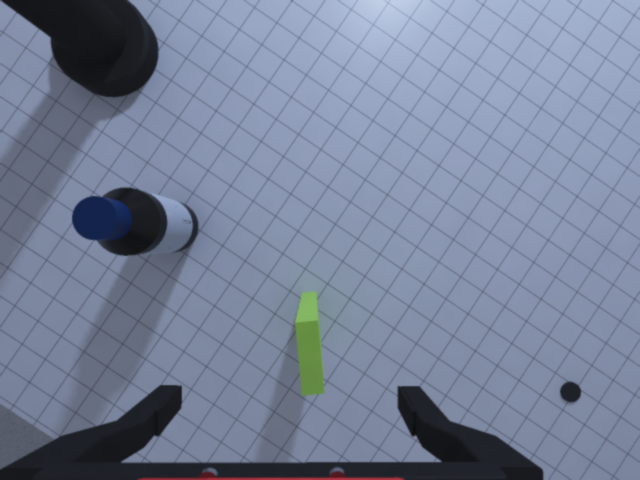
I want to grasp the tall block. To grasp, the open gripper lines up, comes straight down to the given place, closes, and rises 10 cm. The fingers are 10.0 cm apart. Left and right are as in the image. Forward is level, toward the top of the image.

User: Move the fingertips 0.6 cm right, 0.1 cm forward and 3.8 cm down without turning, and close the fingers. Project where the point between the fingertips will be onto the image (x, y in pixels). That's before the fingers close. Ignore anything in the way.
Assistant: [305, 361]

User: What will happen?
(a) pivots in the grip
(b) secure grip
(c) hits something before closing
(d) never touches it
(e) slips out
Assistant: d

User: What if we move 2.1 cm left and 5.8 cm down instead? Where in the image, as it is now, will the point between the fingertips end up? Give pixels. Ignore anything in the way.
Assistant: [266, 351]

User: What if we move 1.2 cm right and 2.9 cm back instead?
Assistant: [315, 457]

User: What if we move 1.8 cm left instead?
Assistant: [252, 396]

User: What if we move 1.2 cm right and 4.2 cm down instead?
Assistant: [315, 360]
